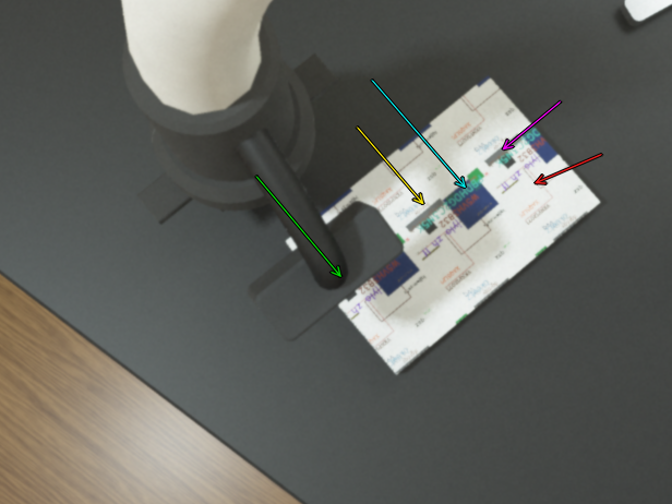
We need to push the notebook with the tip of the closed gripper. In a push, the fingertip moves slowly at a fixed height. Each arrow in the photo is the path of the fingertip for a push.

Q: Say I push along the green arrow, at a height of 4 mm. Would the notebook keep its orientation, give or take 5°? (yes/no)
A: no
